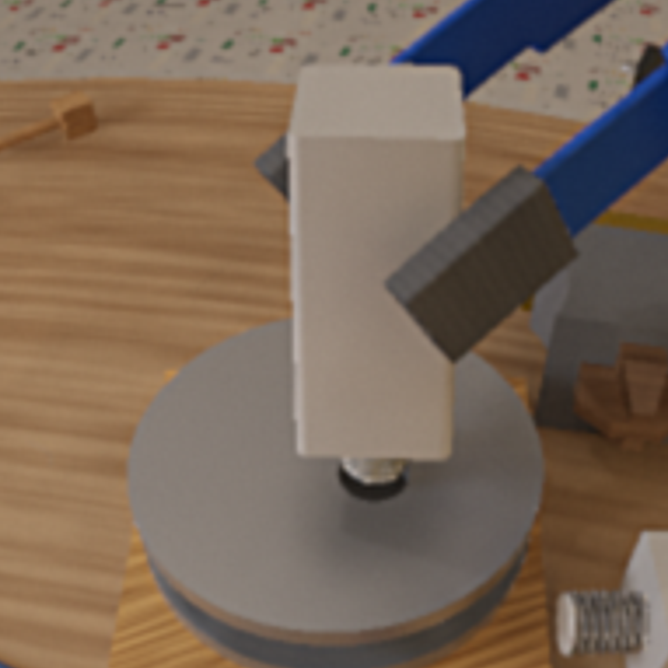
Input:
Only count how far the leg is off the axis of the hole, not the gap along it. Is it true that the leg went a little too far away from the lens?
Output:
Yes
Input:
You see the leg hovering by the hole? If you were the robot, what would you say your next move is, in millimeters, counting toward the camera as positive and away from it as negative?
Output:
+1.9 mm
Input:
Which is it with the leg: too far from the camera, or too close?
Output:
Too far from the camera, 1.9 mm.
